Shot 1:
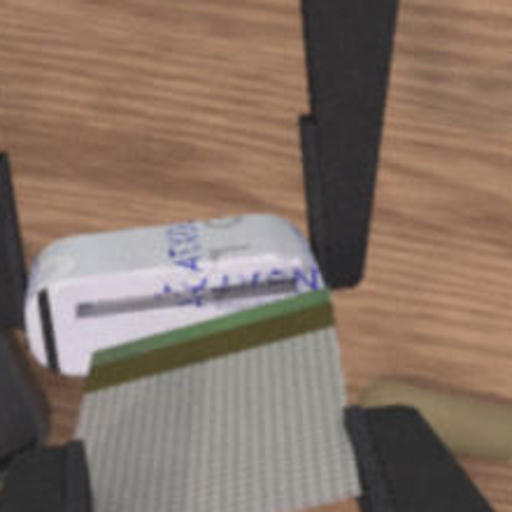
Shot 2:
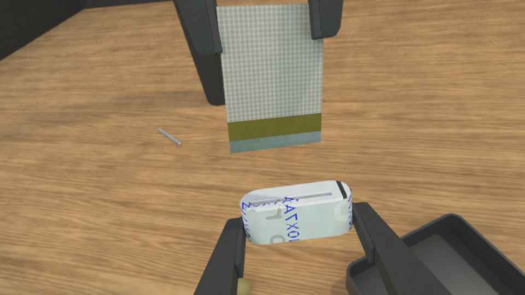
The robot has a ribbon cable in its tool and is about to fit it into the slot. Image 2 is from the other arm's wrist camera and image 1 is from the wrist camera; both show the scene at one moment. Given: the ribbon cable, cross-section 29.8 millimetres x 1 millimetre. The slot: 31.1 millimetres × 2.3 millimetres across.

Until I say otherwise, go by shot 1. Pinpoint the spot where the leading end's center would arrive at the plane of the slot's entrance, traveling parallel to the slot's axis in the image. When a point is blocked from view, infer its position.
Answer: [195, 243]

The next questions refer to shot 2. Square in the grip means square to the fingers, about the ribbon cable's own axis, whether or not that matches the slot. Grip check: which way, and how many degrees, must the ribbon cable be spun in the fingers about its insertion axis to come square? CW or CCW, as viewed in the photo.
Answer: CW 12.3°

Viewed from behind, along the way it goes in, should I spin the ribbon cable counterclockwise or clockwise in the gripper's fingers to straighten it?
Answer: clockwise

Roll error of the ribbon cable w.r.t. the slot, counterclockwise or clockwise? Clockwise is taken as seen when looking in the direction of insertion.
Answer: Counterclockwise

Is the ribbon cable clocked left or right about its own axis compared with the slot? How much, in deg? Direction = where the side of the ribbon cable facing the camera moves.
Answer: Right, 12.3 degrees

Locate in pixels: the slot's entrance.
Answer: [290, 198]

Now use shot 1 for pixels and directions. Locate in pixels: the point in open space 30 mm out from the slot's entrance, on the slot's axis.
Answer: [202, 408]

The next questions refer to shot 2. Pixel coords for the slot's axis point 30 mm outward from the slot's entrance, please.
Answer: [280, 123]

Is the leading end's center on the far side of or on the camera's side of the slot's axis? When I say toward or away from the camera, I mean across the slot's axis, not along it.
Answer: Camera's side

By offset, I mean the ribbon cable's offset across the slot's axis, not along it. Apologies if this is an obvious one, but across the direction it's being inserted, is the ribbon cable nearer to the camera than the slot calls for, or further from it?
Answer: nearer

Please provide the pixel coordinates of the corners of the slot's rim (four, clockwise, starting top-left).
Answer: [249, 201], [330, 191], [331, 194], [249, 205]

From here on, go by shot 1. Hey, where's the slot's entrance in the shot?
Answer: [186, 299]

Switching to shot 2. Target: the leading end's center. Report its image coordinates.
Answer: [276, 147]

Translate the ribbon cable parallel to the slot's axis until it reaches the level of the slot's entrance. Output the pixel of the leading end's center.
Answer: [285, 211]

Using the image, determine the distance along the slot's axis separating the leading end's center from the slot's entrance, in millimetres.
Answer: 25 mm

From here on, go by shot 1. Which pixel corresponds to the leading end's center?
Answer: [209, 323]

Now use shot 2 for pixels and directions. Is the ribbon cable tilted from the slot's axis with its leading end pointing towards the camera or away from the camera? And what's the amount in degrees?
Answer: Away, 0.2 degrees

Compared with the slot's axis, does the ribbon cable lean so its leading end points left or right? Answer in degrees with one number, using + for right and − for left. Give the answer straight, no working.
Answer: -5.8

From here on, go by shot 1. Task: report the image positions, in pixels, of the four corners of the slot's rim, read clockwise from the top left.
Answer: [75, 305], [295, 278], [297, 293], [77, 320]
